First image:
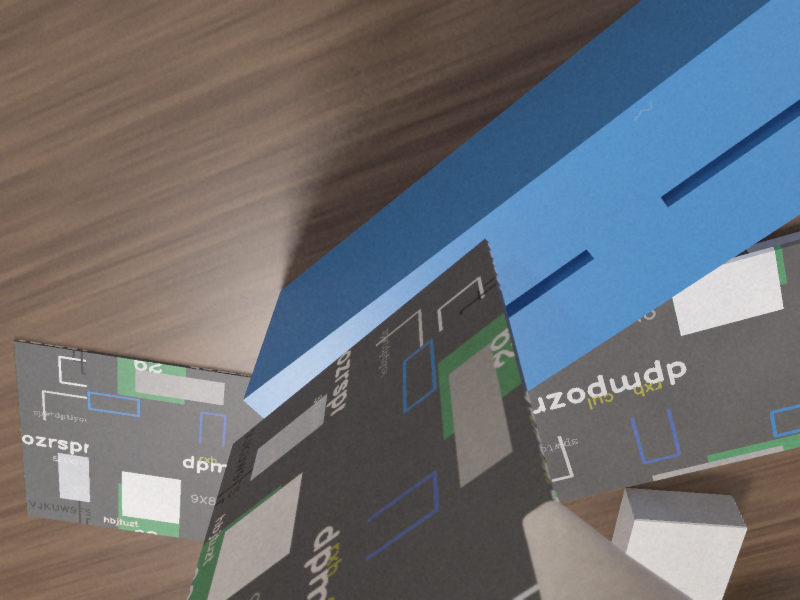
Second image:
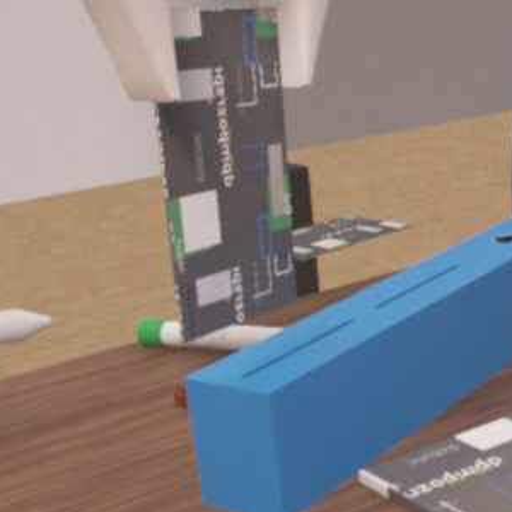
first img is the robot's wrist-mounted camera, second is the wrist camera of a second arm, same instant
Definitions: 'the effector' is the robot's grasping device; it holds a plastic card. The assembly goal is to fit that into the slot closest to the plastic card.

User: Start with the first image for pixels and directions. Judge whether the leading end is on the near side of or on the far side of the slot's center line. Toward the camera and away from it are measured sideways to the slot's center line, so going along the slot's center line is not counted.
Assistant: near side
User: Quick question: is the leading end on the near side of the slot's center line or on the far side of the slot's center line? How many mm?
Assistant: 4.7 mm to the near side
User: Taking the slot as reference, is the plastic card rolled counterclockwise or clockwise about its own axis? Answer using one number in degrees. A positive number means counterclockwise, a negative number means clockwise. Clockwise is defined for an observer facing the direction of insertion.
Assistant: 1.3
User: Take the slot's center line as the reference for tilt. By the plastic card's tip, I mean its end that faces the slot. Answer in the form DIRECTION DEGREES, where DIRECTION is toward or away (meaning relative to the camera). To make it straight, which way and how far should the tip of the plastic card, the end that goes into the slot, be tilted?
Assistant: toward 2.6
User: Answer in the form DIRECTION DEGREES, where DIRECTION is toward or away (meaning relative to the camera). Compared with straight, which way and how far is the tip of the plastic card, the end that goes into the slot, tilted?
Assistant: away 2.6
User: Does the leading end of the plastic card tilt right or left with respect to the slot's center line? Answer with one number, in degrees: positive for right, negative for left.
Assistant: -2.1
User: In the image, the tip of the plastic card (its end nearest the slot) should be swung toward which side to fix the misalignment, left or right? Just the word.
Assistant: right
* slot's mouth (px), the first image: [453, 350]
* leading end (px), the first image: [353, 348]
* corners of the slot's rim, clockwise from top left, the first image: [330, 429], [585, 250], [593, 259], [338, 436]
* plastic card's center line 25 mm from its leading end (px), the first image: [343, 446]
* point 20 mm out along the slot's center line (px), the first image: [455, 423]
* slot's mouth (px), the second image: [301, 346]
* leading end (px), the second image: [242, 321]
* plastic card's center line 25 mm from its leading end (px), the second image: [235, 236]
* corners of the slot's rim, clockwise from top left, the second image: [240, 376], [350, 319], [355, 320], [246, 377]
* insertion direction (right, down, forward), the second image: [0.06, 0.91, 0.42]
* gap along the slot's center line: 8.8 mm
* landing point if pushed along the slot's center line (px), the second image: [246, 349]
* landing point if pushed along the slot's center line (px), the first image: [357, 320]
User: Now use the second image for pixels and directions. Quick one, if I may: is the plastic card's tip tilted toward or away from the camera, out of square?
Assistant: Toward
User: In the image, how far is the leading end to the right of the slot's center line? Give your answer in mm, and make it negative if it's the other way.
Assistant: -16.5
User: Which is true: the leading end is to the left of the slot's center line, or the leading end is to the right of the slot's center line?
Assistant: left
